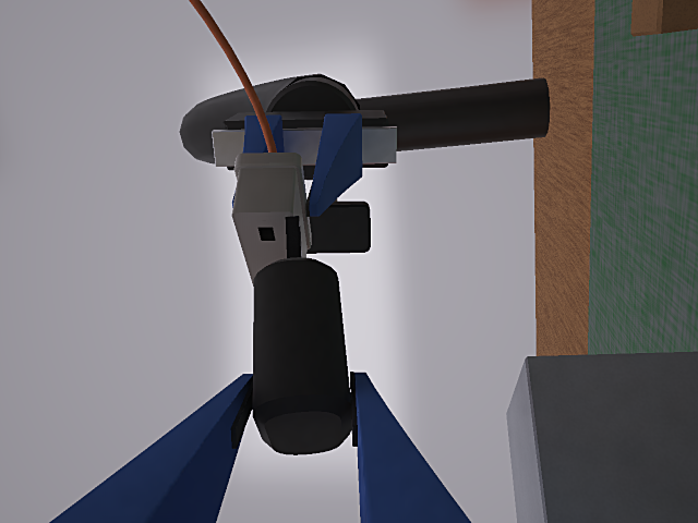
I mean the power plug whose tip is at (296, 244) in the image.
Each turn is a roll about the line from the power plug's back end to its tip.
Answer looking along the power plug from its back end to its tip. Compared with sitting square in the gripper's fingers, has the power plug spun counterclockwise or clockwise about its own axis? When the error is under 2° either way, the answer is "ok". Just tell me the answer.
ok

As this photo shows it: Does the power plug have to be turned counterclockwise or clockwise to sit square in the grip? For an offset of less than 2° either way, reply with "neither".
neither
